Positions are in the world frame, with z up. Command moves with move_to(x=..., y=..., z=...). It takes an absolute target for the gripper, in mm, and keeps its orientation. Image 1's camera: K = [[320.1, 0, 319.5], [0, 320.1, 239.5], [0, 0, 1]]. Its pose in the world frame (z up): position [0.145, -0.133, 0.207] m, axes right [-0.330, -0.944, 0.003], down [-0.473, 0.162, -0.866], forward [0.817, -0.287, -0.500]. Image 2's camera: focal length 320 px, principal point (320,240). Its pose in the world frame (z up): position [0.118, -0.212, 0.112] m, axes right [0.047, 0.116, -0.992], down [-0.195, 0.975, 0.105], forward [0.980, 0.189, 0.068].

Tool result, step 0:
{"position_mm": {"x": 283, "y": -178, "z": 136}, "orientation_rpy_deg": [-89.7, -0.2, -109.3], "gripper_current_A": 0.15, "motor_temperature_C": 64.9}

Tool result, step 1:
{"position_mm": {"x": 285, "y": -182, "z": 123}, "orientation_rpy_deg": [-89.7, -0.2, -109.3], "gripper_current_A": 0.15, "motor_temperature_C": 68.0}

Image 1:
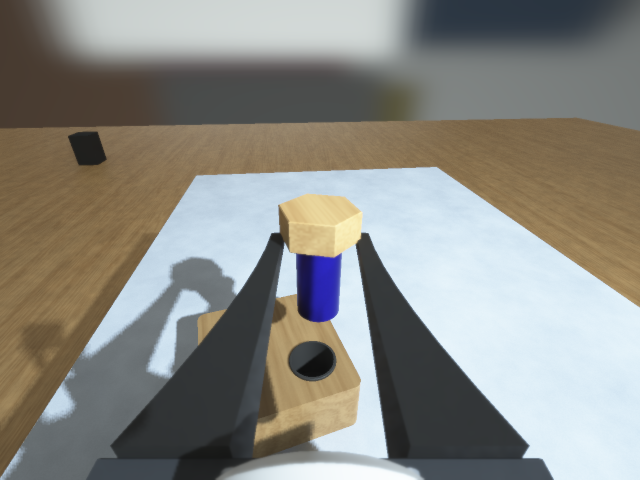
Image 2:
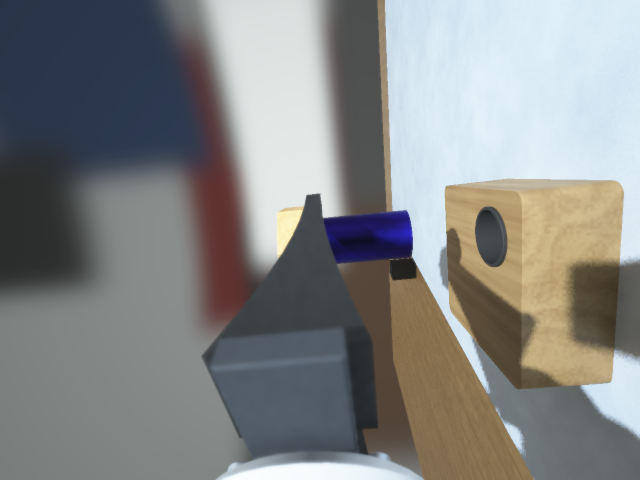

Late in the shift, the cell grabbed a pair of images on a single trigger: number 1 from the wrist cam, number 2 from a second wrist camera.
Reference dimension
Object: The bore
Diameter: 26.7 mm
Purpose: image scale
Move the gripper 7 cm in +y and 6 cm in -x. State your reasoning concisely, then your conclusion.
Now at {"x": 285, "y": -182, "z": 123}
Move by {"x": -60, "y": 70, "z": 0}
x: 285 - 60 = 225
y: -182 + 70 = -112
z: 123 + 0 = 123
Answer: move_to(x=225, y=-112, z=123)
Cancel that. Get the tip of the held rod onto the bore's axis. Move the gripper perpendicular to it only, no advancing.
move_to(x=281, y=-177, z=123)
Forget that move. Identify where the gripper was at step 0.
{"x": 283, "y": -178, "z": 136}
